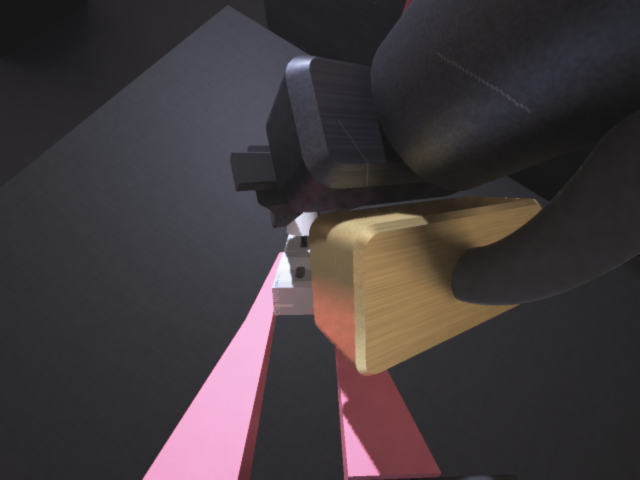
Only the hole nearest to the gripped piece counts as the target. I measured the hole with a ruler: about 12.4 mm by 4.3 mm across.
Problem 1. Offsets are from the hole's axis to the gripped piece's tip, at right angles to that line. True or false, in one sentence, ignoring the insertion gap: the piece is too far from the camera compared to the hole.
True, it is too far from the camera.

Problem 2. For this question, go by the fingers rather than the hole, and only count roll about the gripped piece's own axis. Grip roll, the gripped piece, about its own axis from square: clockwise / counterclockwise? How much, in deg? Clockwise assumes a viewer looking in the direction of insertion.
clockwise, 26 degrees

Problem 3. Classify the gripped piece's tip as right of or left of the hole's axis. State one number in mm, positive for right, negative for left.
0

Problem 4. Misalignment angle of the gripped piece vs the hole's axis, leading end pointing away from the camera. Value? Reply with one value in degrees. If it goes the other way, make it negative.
-1
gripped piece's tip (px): (304, 241)
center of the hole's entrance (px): (303, 244)
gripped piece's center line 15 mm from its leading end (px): (303, 217)
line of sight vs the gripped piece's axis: 72 degrees
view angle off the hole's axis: 70 degrees
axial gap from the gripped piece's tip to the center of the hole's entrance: 0 mm
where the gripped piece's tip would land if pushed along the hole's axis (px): (304, 241)
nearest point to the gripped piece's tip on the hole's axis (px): (303, 243)
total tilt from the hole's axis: 2 degrees
